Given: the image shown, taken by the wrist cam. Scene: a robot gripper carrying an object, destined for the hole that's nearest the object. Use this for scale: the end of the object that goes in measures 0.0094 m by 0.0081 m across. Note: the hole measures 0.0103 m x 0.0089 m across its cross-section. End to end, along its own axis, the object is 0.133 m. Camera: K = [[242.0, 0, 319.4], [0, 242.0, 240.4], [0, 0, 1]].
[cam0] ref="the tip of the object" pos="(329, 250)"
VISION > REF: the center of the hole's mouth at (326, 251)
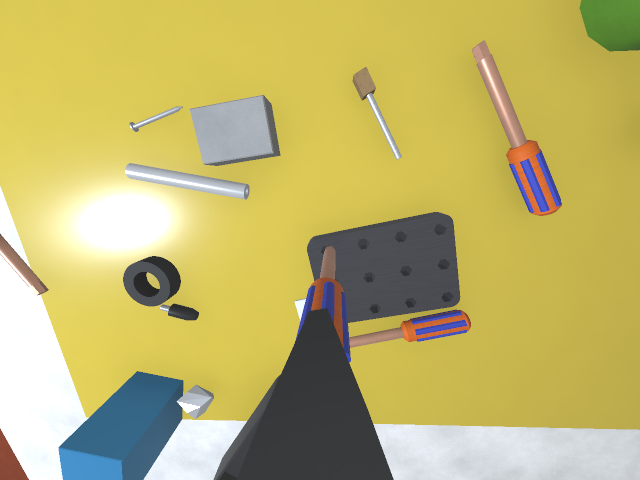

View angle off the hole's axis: 17°
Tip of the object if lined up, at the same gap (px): (326, 251)
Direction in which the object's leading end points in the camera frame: [0.07, -0.25, 0.97]
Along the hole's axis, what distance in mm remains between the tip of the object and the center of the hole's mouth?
Hard to tell at this size: about 0 to 6 mm. A closer look would help.
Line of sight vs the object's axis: 17°
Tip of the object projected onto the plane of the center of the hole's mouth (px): (329, 250)
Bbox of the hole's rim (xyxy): [321, 245, 332, 256]
